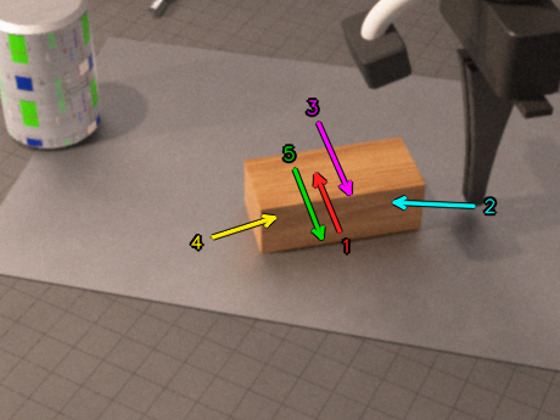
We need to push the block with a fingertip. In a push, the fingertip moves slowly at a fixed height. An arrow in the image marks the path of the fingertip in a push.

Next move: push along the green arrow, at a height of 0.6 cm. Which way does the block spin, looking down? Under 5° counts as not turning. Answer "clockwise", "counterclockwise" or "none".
counterclockwise
